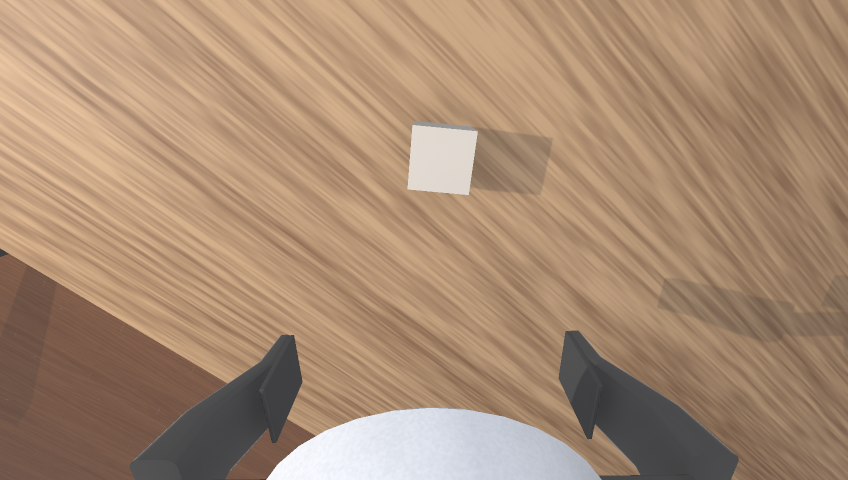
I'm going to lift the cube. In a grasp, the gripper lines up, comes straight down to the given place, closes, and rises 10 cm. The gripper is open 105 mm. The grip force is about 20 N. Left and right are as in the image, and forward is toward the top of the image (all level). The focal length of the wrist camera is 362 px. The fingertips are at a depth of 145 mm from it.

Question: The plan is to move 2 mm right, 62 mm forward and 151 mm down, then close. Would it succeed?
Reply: Yes.
